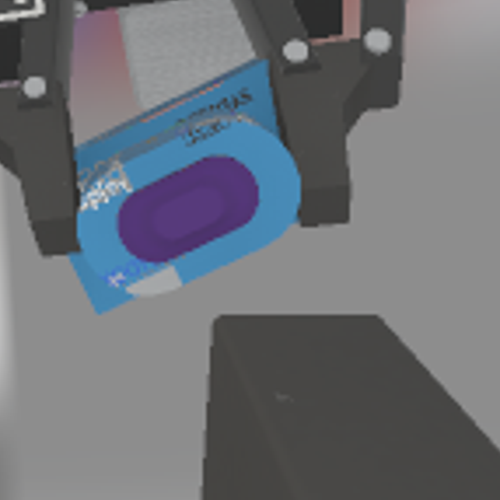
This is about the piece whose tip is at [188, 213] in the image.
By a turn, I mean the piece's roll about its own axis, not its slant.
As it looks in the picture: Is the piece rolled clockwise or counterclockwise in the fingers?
counterclockwise

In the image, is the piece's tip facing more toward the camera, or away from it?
toward

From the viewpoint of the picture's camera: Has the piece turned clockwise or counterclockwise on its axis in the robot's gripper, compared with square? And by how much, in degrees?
counterclockwise, 19 degrees
